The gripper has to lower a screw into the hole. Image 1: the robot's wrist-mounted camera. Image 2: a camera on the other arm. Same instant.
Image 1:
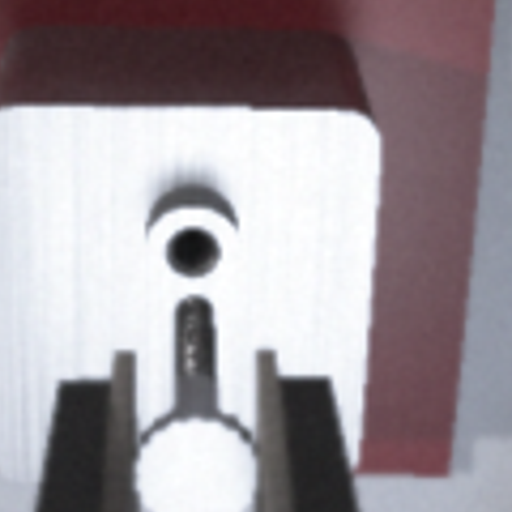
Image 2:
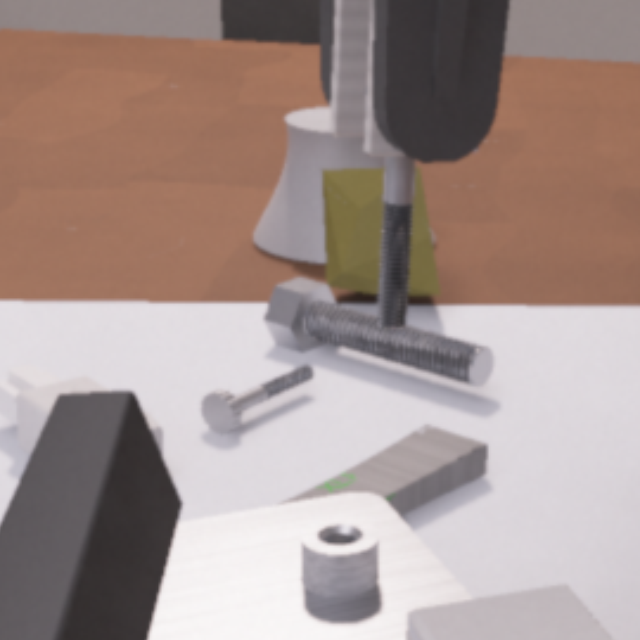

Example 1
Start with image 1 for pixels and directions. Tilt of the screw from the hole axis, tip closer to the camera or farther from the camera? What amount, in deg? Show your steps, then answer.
Tip at [194, 312]
30 mm back along its center line: [196, 471]
If it were straight, that would be at [196, 484]
The difference has a component of 12.5 px closer to the camera
At about 11.15 px/mm, that's 12.5 / 11.15 = 1.1 mm
Its rear end leans asin(1.1 / 30) = 2° that way, so its tip points farther from the camera
Final answer: 2° farther

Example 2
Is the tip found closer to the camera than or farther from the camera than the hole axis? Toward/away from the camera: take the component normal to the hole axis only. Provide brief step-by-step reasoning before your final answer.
Image 1: tip at [194, 312], hole at [192, 252]
Image 2: tip at [391, 324], hole at [340, 535]
Let g be the gap along the axis, d the offset away from image 1's camera, and s the offset to the right in image 1
s ≈ 0.1 mm
In image 1 it looks 5.5 mm out along the axis: 0.41 g + 0.91 d = 5.5
In image 2 it looks 26.8 mm out along the axis: 0.89 g - 0.17 d - 0.43 s = 26.8
Solving: g = 28.8 mm, d = -6.9 mm
Final answer: closer
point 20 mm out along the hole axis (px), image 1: [193, 335]
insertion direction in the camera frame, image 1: [0.00, -0.54, 0.84]
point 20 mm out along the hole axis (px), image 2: [341, 395]
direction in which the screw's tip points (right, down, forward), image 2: [-0.09, 0.95, 0.29]
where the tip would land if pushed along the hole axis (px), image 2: [387, 525]
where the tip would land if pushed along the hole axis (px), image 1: [193, 194]

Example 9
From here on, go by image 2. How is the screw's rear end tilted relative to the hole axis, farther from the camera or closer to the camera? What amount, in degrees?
1° farther

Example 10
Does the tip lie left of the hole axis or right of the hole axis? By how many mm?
6.3 mm right

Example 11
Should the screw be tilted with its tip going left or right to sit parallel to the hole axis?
right
